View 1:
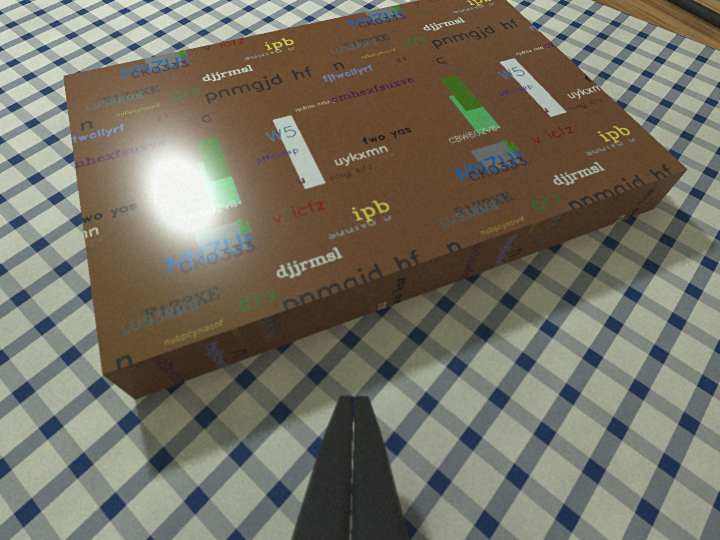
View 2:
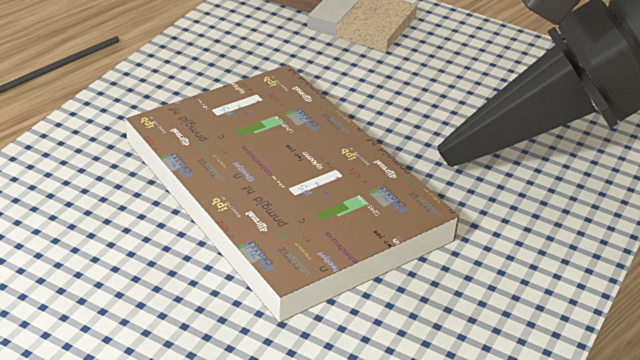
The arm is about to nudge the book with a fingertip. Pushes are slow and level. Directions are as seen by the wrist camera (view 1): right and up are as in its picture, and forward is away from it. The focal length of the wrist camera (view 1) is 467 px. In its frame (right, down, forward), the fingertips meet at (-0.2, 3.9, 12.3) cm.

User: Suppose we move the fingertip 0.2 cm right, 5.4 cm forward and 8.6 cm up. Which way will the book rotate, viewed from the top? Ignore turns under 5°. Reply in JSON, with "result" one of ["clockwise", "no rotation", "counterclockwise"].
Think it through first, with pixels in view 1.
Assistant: The push goes from (353, 419) to (360, 146).
In view 1, it goes mostly up.
The center of mass is at (356, 141). Projected to the push's height, it's at (356, 132).
The push's line passes through the center of mass.
Pushing up, through the center of mass, slides it with almost no turn.
Answer: {"result": "no rotation"}

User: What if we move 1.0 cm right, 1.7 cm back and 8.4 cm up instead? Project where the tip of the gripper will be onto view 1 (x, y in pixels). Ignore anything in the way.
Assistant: (398, 71)

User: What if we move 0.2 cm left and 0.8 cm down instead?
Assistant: (344, 450)

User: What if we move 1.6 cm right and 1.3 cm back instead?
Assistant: (422, 438)

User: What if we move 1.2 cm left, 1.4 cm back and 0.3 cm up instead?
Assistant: (301, 425)
